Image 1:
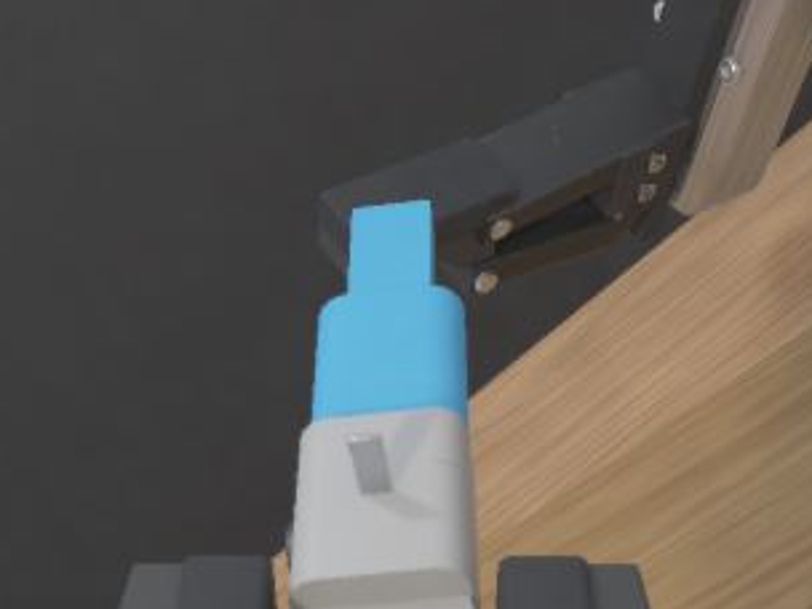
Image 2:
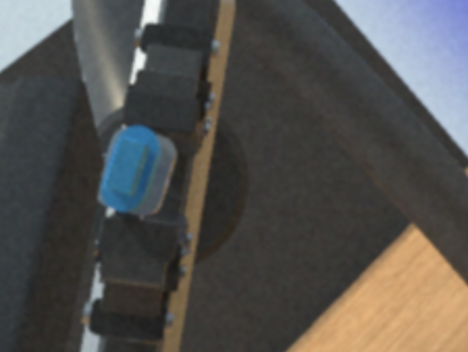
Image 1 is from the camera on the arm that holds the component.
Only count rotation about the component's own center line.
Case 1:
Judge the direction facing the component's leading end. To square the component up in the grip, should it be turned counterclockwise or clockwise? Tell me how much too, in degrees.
counterclockwise, 8°
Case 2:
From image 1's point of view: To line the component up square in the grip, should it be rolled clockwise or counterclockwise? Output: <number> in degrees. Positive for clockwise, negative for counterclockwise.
8
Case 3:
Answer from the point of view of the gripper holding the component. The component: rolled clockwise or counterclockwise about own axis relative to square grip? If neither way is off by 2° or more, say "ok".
counterclockwise
